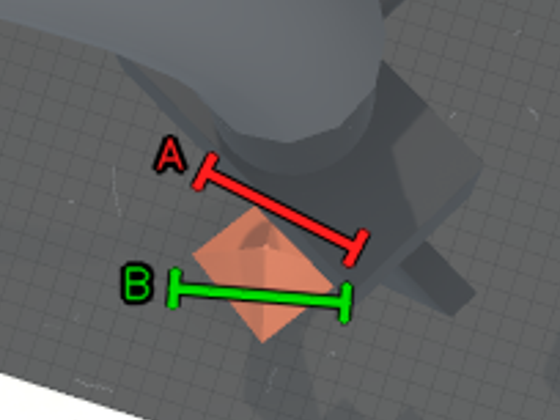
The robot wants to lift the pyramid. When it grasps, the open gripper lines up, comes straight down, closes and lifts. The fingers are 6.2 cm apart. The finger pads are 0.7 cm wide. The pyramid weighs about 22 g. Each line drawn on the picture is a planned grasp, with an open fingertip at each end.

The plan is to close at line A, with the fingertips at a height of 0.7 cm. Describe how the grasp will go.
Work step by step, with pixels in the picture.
Open fingertips: (205, 171) and (356, 248)
Way in: clear.
The fingers overlap it by 1.2 cm from their tips.
They meet a corner or a slope.
That's too steep for friction to hold.
Answer: It slips out as the fingers close.
